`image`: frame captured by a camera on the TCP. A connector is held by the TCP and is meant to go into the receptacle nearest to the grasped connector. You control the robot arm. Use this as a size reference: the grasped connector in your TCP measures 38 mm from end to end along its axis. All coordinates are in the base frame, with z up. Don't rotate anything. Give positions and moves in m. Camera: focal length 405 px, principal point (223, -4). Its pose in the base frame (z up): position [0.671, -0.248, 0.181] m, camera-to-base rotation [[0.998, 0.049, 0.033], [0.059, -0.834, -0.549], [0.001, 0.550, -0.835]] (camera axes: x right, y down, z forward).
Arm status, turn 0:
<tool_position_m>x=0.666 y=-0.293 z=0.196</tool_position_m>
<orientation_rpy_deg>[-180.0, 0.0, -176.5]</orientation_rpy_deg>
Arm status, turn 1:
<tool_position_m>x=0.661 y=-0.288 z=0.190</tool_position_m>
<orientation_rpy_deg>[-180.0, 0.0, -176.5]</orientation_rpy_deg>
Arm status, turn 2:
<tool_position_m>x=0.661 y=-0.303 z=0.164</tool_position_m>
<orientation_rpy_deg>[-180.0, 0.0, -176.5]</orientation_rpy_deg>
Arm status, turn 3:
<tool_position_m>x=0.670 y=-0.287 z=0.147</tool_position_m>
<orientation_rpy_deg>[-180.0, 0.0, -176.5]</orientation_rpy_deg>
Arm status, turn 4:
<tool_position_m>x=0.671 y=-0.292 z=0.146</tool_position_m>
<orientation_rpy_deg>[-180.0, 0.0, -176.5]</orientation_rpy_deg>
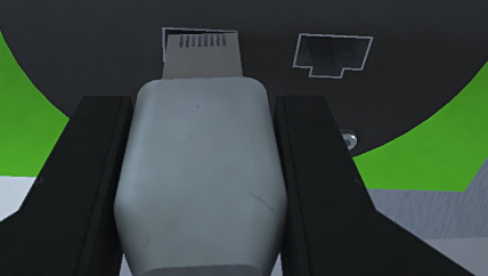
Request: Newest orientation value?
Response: [-180.0, 0.0, -176.5]
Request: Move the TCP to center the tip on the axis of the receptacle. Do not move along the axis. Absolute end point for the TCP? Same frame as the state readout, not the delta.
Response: x=0.670 y=-0.292 z=0.146
